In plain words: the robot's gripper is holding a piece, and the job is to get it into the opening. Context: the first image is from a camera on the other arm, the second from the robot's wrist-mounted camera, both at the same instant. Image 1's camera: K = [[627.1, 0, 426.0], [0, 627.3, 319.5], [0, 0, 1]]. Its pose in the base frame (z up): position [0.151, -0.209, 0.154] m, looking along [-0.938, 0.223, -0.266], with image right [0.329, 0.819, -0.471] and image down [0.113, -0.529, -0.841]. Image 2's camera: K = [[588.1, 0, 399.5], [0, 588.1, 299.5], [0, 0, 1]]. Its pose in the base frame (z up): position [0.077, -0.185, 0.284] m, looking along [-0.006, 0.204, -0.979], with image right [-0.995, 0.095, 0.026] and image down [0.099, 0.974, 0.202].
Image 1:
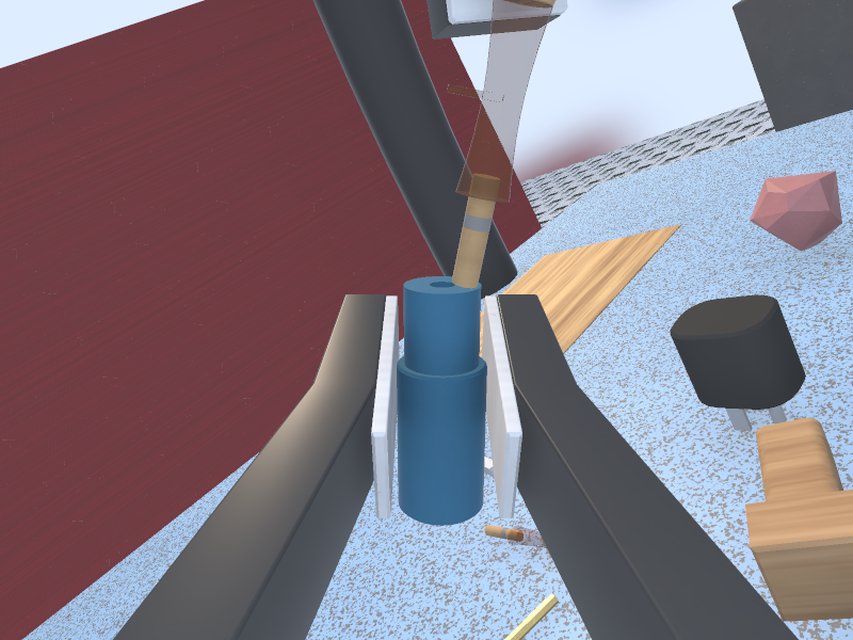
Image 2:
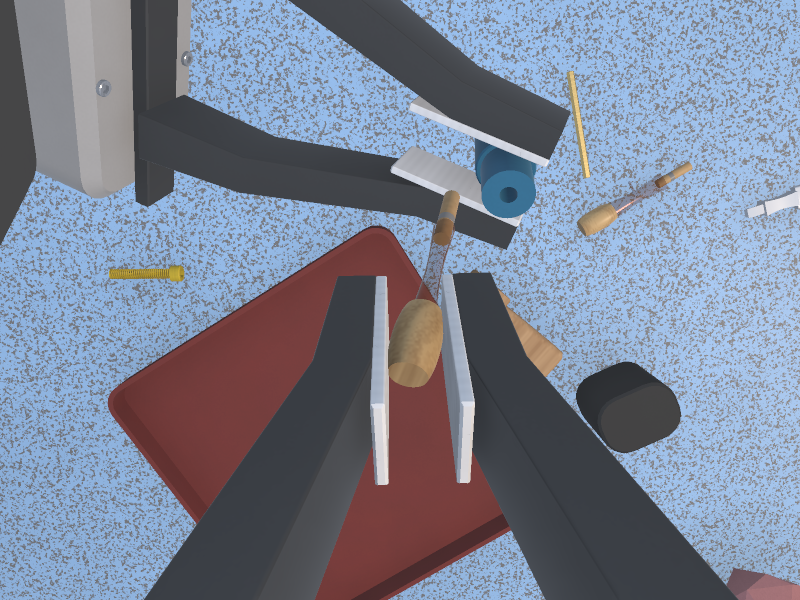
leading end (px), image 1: (464, 283)
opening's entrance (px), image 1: (442, 284)
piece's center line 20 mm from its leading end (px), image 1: (491, 156)
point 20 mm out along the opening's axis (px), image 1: (443, 171)
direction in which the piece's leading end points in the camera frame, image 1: [-0.17, 0.92, 0.35]
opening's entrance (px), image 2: (508, 195)
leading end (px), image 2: (452, 196)
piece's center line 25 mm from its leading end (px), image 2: (435, 262)
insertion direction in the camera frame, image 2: [0.09, -0.63, 0.77]
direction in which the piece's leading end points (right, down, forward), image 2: [0.21, -0.72, 0.66]
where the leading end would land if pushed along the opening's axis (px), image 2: (452, 189)
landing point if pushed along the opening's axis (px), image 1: (464, 305)
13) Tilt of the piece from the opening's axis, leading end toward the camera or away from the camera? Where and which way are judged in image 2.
toward
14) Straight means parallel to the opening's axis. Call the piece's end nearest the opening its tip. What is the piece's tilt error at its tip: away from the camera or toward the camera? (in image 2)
The tip is off by 8° toward the camera.
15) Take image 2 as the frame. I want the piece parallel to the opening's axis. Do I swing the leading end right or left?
left
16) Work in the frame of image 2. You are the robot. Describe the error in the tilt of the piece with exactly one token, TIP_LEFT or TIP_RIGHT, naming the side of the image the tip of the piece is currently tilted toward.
TIP_RIGHT
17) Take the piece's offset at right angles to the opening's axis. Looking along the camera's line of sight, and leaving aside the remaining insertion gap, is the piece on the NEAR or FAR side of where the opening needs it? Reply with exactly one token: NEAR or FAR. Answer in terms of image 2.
NEAR
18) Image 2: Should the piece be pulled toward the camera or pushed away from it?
pushed
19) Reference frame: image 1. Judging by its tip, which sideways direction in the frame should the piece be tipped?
Right
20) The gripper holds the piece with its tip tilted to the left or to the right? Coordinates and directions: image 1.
The tip is tilted to the left.
